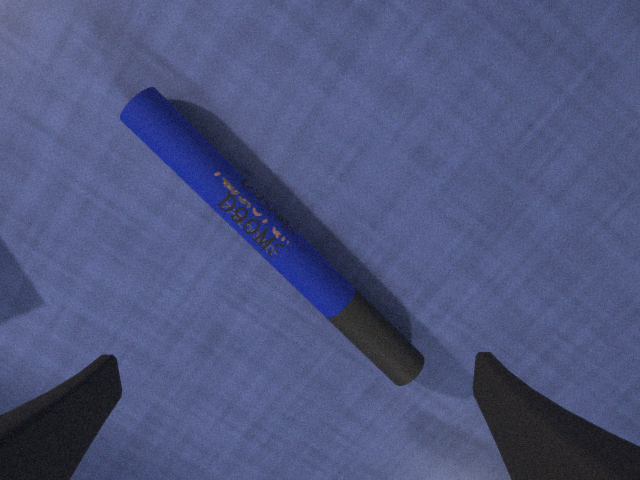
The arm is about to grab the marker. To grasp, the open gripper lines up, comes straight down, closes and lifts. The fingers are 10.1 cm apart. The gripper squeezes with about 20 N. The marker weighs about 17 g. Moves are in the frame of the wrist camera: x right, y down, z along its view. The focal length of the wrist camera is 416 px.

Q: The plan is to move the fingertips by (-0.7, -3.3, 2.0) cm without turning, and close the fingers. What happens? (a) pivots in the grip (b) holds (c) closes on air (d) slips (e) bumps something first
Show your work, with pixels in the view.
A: Open fingertips: (127, 256) and (430, 252)
Their height above the table: 2.3 cm
Way in: clear.
Between the pads: nothing. They close 0.7 cm short of it.
Answer: c
